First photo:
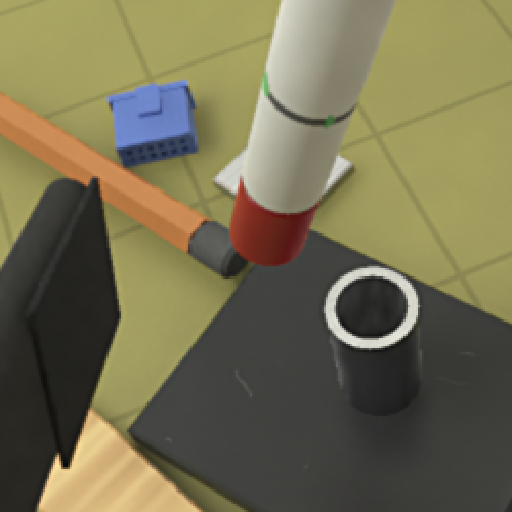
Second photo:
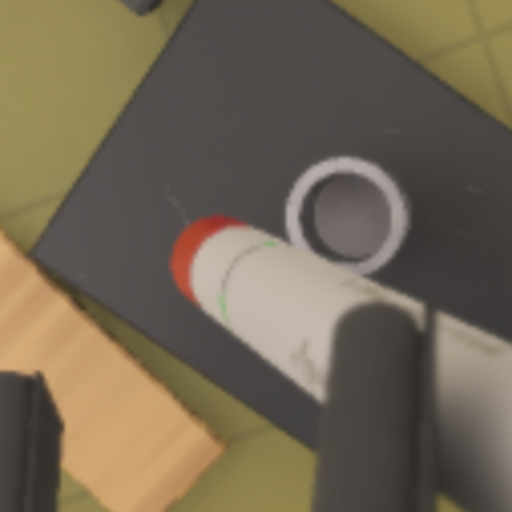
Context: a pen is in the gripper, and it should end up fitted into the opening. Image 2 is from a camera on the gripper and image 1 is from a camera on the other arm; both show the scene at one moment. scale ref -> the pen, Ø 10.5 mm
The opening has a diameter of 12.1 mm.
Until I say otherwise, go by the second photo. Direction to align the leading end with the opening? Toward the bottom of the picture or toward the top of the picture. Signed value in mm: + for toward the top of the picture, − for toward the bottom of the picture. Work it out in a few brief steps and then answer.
Leading end at x=216, y=261, opening at x=345, y=218
Gap along the axis ≈ 29.1 mm
Pushed straight in, it lands at x=247, y=251
Its miss has a component of 33.4 px toward the bottom of the picture
Scale that way ≈ 7.71 px/mm
Offset = 33.4 / 7.71 = 4.3 mm
Answer: 4.3
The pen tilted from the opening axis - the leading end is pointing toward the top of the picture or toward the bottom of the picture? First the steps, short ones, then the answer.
Leading end at x=216, y=261
50 mm back along its center line: x=318, y=323
If it were straight, that would be at x=133, y=288
The difference has a component of 37.5 px toward the bottom of the picture
At about 11.6 px/mm, that's 37.5 / 11.6 = 3.2 mm
Its back end leans asin(3.2 / 50) = 4° that way, so its leading end points toward the top of the picture
Answer: up
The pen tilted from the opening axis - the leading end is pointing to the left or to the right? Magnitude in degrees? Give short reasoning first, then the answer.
Leading end at x=216, y=261
50 mm back along its center line: x=318, y=323
If it were straight, that would be at x=133, y=288
The difference has a component of 179.6 px to the right
At about 11.58 px/mm, that's 179.6 / 11.58 = 15.5 mm
Its back end leans asin(15.5 / 50) = 18° that way, so its leading end points to the left
Answer: 18 deg left
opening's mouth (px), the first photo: x=371, y=306
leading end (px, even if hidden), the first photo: x=266, y=236
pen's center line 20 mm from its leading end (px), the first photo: x=292, y=150
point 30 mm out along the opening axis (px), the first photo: x=357, y=198
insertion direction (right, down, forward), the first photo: [0.09, 0.54, 0.84]
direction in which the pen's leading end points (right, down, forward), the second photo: [-0.31, -0.22, 0.92]
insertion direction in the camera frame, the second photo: [0.00, -0.16, 0.99]
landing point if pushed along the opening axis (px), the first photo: x=294, y=336
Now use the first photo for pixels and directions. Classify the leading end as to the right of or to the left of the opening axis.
left
